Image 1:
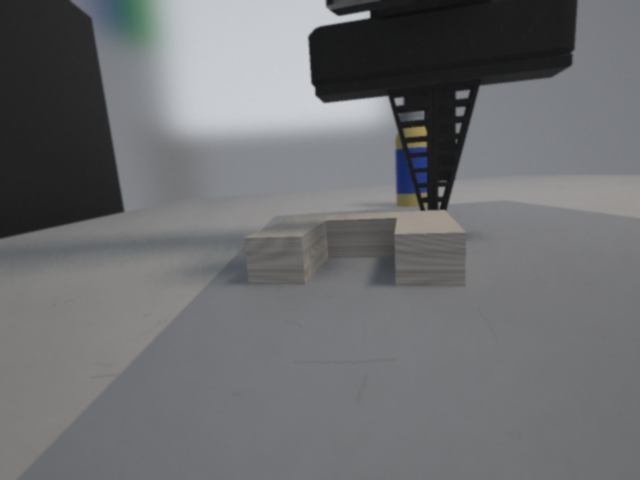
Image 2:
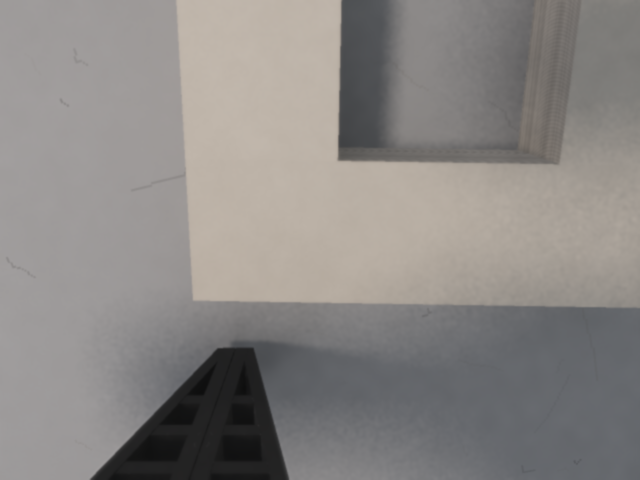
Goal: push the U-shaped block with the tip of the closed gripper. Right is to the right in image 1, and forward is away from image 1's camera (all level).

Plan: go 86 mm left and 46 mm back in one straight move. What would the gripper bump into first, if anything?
The U-shaped block
